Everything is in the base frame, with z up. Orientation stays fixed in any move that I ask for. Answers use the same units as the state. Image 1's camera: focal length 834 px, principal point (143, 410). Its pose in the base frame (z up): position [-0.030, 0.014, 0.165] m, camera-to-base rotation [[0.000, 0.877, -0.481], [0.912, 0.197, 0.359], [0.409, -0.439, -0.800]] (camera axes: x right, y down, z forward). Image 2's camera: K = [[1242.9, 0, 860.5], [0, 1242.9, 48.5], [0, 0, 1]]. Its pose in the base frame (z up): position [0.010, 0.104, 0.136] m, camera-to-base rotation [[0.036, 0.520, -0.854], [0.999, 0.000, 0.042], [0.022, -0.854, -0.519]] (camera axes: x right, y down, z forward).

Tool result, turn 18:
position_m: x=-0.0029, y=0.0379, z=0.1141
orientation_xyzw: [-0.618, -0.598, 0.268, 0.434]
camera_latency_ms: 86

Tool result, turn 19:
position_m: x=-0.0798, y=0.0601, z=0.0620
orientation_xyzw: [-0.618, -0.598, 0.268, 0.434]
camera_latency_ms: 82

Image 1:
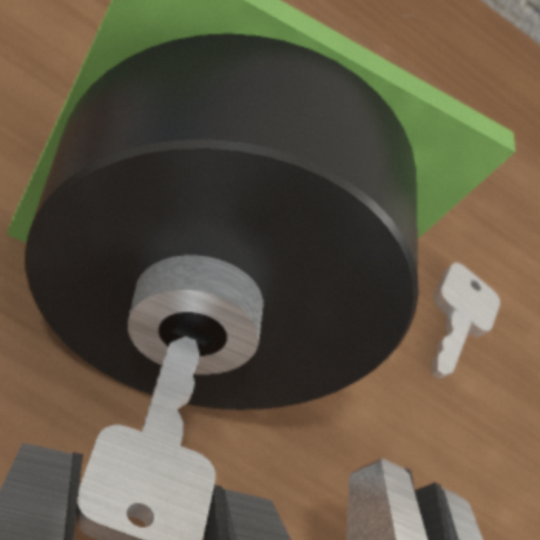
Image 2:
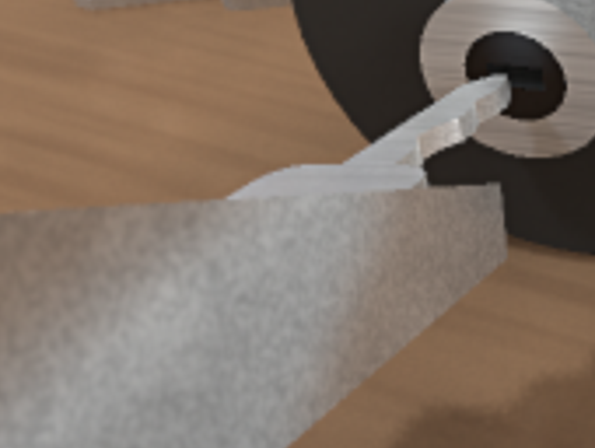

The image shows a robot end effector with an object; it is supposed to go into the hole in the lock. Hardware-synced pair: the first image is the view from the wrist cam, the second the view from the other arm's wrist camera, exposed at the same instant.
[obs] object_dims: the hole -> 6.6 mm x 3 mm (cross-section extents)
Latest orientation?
[-0.618, -0.598, 0.268, 0.434]
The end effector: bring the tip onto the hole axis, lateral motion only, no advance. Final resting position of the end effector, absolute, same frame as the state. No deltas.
x=-0.0797, y=0.0607, z=0.0618
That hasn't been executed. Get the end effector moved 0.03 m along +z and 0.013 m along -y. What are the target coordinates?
x=-0.0798, y=0.0471, z=0.0920
